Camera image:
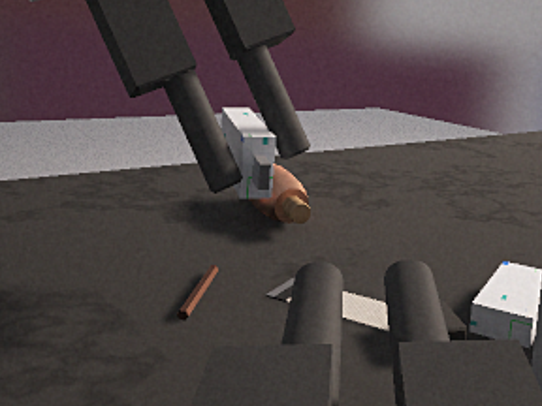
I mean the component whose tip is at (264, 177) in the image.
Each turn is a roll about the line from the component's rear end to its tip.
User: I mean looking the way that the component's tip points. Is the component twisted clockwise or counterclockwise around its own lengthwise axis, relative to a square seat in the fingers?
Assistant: Counterclockwise
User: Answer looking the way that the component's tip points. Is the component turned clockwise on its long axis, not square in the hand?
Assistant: No
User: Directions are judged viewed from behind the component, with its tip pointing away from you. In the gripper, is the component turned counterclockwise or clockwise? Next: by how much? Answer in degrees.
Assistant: Counterclockwise, 21 degrees
